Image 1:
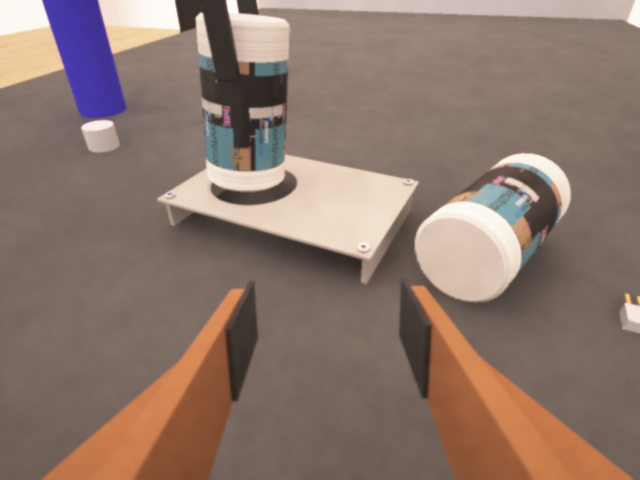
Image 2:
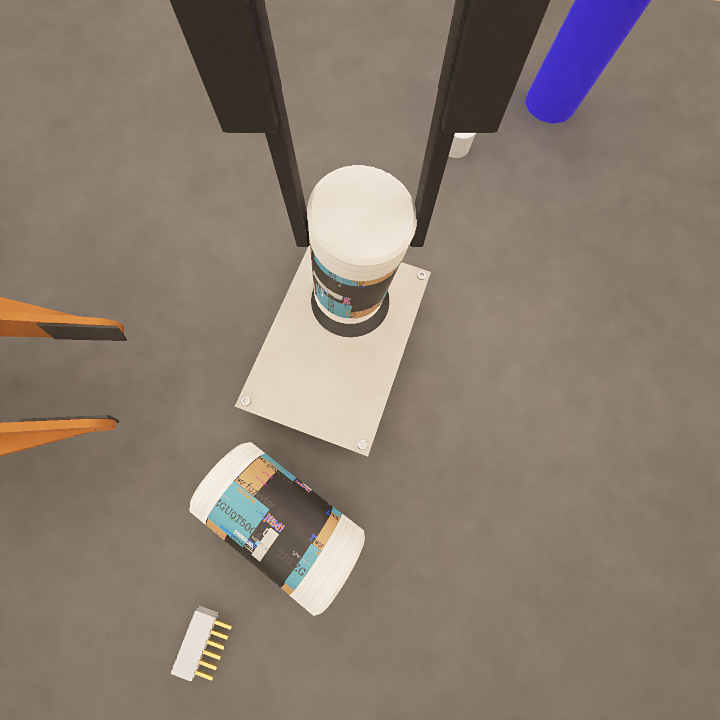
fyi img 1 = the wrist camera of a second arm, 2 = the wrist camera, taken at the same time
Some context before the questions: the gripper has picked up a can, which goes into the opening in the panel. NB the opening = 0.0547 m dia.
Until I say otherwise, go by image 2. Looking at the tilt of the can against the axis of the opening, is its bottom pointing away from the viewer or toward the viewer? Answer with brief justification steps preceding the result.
Bottom at x=348, y=291
50 mm back along its center line: x=355, y=255
If it were straight, that would be at x=348, y=248
The difference has a component of 6.3 px toward the viewer
At about 1.65 px/mm, that's 6.3 / 1.65 = 3.8 mm
Its top leans asin(3.8 / 50) = 4° that way, so its bottom points away from the viewer
So: away
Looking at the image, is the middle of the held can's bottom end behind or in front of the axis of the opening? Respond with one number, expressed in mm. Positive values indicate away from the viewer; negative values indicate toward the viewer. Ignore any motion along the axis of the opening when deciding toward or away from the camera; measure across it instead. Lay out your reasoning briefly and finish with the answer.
Image 2: bottom at x=348, y=291, opening at x=350, y=299
Image 1: bottom at x=246, y=176, opening at x=254, y=182
Let g be the gap along the axis, d the offset away from image 2's camera, and s the offset to the right in image 2
s ≈ -1.0 mm
In image 2 it looks 5.6 mm out along the axis: 0.42 g + 0.91 d = 5.6
In image 1 it looks 3.9 mm out along the axis: 0.89 g + 0.12 d + 0.43 s = 3.9
Solving: g = 4.3 mm, d = 4.2 mm
So: 4.2
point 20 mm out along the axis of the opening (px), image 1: x=250, y=152
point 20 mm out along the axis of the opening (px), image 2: x=350, y=285
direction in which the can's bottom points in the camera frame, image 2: [-0.10, 0.18, 0.98]
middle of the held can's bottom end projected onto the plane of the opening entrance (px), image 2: x=349, y=294
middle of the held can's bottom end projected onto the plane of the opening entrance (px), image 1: x=247, y=182
